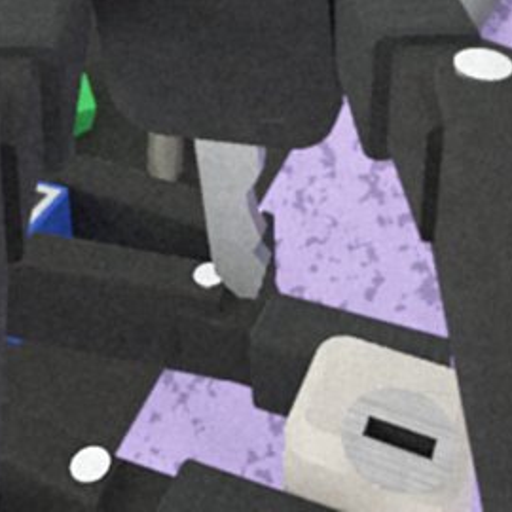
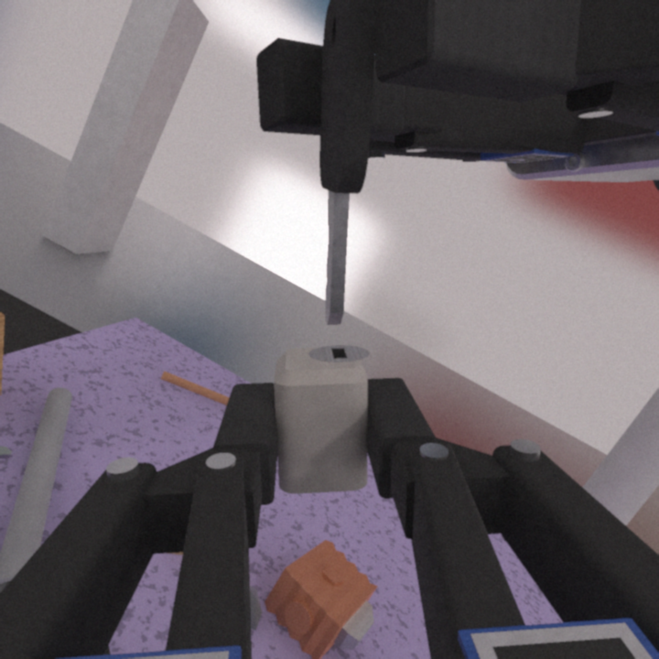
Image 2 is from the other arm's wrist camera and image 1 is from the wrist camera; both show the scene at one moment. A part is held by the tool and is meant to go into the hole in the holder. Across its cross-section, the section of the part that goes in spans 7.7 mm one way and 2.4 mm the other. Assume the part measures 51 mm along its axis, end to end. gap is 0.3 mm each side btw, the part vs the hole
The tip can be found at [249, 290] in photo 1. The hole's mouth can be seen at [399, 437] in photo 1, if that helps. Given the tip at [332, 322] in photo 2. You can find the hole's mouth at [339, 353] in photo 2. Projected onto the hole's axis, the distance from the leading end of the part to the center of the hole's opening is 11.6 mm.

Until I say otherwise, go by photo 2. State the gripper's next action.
Tilt the part's rear end 3° left and 6° to the far side, pivoting on its tip. Turn it 4° clockwise, as seen from its rear end. Move the part 1.1 mm right and 20.5 mm to the far side. Then slide it straight in.
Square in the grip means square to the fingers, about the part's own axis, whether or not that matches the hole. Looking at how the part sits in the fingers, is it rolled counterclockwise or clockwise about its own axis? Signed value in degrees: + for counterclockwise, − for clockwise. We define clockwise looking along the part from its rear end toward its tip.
-23
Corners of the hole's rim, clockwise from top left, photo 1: [368, 415], [437, 439], [431, 461], [361, 435]
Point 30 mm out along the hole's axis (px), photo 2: [337, 217]
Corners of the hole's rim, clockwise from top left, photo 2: [331, 348], [343, 348], [347, 358], [333, 358]
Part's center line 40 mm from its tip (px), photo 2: [343, 71]
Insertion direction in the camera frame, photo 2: [0.02, 0.97, 0.23]
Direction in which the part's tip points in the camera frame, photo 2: [-0.04, 0.94, 0.33]
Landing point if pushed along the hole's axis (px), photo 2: [333, 384]
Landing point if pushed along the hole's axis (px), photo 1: [248, 364]
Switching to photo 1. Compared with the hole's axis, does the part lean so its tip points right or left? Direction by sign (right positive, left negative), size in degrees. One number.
7
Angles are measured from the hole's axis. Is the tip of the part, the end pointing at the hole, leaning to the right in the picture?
Yes
